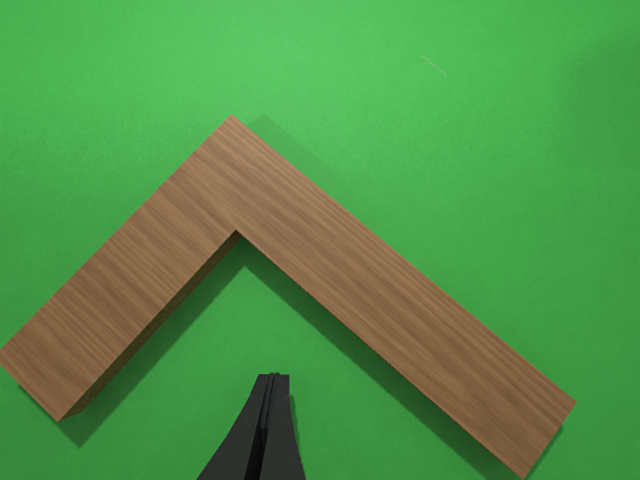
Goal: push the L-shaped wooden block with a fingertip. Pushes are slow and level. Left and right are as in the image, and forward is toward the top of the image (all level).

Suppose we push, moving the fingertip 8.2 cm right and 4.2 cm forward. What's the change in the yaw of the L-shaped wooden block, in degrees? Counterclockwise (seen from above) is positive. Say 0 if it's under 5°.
36

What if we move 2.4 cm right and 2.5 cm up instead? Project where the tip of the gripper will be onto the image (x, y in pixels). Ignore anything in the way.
(374, 412)
